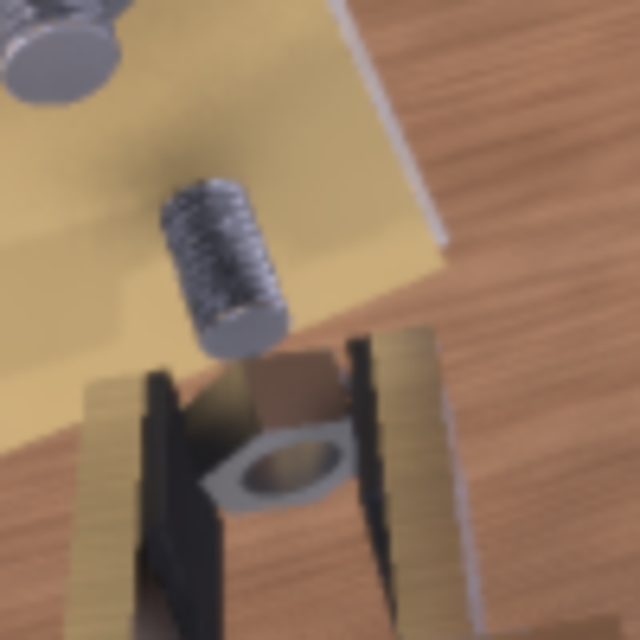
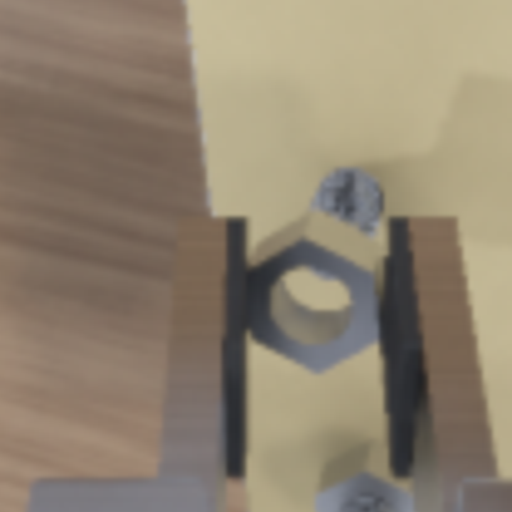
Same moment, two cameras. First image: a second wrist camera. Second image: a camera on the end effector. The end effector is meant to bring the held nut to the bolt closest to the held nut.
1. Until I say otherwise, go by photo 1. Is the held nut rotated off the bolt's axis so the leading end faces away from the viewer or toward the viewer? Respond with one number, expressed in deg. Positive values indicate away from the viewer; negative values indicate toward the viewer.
0.0
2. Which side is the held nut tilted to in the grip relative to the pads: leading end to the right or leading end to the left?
left
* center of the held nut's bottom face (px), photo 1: (266,395)
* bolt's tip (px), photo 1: (246,336)
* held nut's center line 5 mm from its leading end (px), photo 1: (281,438)
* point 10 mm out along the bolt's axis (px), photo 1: (274,419)
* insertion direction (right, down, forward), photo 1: [-0.27, -0.72, 0.64]
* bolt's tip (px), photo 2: (331,249)
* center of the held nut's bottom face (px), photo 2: (322,274)
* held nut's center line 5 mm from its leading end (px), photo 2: (315,293)
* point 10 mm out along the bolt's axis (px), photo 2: (318,284)
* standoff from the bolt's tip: 7.2 mm
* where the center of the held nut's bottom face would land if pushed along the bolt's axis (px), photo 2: (331,249)
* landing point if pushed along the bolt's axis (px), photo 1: (246,336)
